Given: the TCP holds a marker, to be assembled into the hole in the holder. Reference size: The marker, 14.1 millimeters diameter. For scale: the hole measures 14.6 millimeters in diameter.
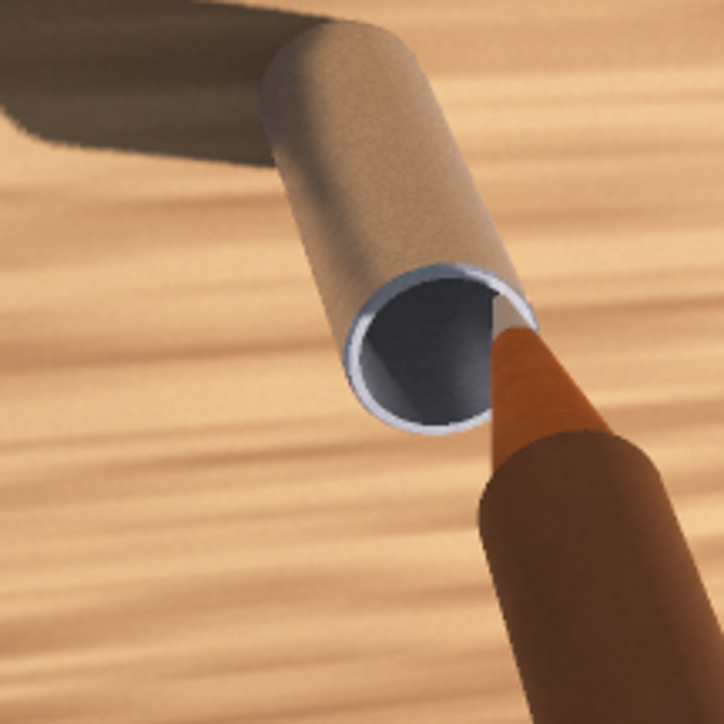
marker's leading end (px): [500, 301]
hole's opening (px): [444, 353]
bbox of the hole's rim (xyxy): [359, 278, 527, 425]
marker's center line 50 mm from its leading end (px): [624, 663]
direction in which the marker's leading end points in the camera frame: [-0.26, -0.59, 0.76]
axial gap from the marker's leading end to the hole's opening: 2.3 mm
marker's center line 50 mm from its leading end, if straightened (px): [658, 658]
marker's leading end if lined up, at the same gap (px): [449, 366]
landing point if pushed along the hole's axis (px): [495, 288]

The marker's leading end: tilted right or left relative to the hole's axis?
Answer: right

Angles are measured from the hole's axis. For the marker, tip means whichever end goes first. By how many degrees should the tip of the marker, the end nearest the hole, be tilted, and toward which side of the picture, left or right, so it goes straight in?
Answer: 3° to the left

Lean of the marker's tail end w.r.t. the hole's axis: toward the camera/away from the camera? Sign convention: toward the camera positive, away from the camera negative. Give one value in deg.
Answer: 1

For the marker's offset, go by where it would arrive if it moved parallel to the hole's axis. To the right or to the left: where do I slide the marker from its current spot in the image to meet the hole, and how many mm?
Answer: To the left, 6.1 mm

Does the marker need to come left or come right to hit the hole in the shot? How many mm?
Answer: Left, 6.1 mm

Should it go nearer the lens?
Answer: No

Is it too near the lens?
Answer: Yes
